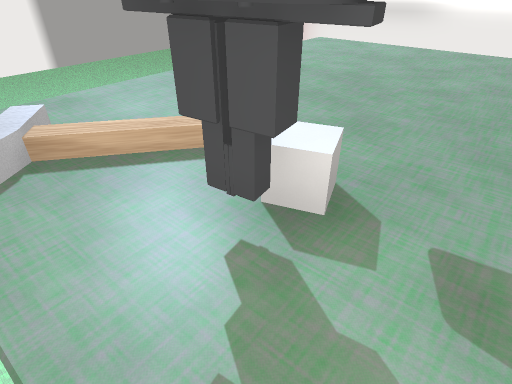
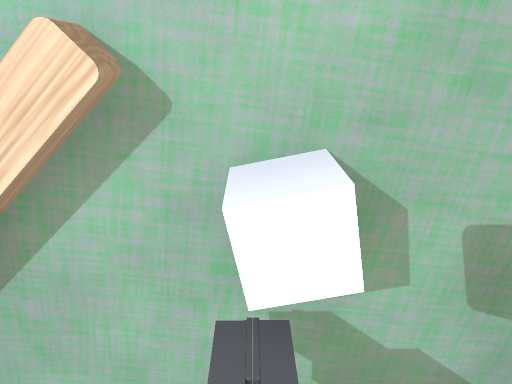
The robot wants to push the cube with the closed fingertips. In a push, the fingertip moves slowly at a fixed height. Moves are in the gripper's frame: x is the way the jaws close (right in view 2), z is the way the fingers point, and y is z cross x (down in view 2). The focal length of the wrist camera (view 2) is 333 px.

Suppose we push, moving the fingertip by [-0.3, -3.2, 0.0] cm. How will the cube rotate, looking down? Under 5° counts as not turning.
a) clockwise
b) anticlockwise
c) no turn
a

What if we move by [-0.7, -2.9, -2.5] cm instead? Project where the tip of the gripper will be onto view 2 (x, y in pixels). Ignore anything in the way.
[230, 320]

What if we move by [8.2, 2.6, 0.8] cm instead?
[434, 360]
